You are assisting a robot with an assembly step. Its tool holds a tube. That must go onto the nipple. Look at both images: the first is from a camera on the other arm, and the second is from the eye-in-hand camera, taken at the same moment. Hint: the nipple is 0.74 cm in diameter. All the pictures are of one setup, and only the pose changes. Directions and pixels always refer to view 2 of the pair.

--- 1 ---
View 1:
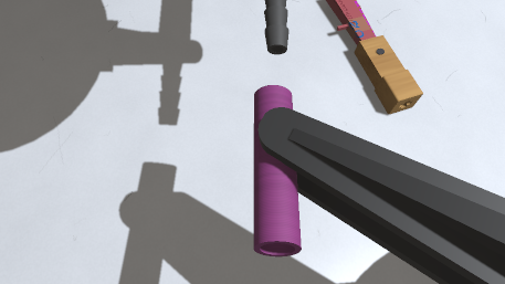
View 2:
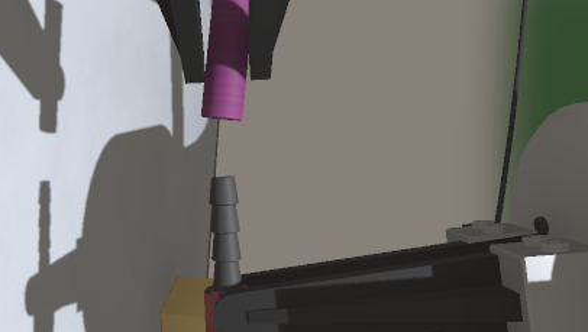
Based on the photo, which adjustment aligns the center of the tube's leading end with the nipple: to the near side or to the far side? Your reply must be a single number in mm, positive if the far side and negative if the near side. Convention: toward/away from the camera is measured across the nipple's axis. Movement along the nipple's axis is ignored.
-1.6
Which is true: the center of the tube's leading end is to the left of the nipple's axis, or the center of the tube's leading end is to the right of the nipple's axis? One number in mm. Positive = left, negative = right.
-0.3
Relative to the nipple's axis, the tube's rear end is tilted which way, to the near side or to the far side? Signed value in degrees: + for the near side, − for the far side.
0
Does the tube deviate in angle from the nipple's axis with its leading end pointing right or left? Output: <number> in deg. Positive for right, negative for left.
-8

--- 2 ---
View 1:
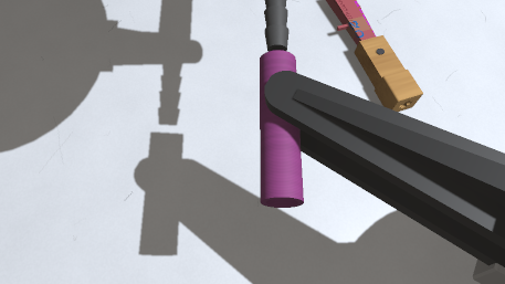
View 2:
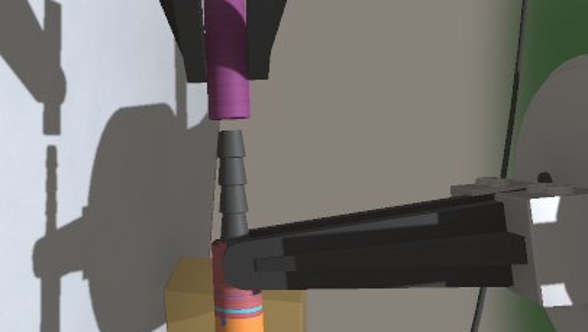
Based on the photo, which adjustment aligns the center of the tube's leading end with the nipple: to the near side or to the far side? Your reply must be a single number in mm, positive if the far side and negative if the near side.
0.0
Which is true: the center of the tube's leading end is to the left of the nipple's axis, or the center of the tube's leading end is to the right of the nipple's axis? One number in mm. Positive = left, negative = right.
0.0
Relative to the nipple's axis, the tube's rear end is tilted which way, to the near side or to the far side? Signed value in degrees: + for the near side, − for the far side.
0
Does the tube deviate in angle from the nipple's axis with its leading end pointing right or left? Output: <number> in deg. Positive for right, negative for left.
0

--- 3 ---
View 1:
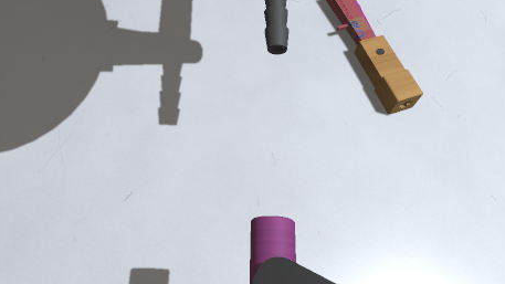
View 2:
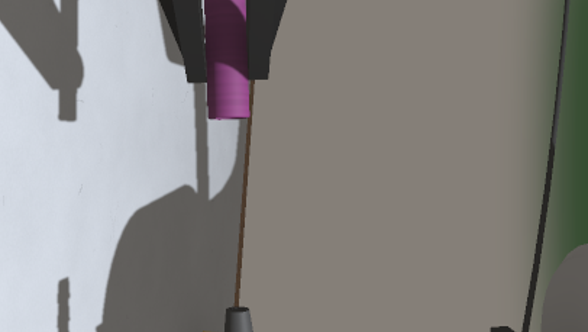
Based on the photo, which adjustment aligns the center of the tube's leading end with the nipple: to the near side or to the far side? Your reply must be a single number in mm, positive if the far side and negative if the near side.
-2.4
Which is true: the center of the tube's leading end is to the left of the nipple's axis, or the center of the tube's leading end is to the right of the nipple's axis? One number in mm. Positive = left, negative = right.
0.0
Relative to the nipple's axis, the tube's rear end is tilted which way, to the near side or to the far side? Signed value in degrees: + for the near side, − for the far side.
-1
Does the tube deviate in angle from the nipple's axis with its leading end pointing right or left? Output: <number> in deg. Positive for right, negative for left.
-1

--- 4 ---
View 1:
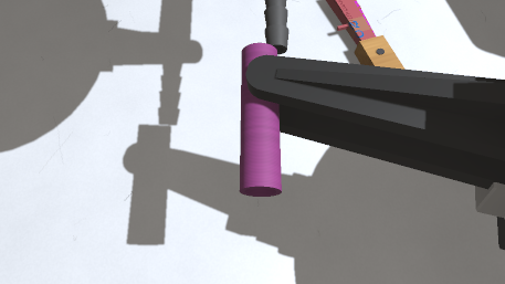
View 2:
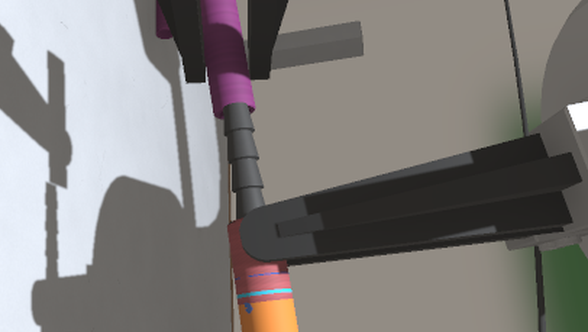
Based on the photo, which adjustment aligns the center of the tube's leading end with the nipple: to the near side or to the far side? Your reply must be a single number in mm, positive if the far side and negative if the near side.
-5.2
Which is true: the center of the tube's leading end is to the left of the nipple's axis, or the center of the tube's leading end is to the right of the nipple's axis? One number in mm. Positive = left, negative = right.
0.3
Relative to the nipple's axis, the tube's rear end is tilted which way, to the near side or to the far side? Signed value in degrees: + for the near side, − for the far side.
0
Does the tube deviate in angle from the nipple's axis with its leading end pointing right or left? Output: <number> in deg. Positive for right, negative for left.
1

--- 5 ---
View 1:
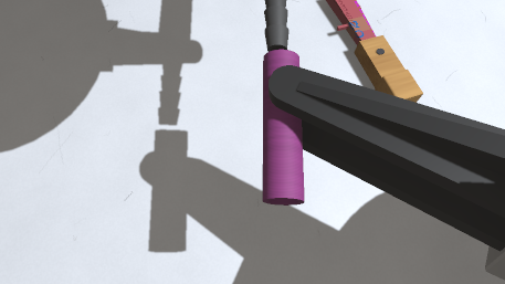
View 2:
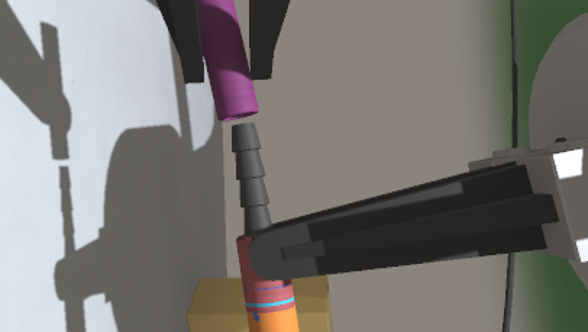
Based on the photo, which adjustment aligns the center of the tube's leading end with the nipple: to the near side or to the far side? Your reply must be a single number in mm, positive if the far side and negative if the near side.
1.1
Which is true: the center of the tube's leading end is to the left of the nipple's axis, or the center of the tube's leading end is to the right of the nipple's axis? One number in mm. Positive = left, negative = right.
0.7
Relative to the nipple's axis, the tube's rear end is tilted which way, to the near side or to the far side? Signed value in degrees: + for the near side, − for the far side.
-1
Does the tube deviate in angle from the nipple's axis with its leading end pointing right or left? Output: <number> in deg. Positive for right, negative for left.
4
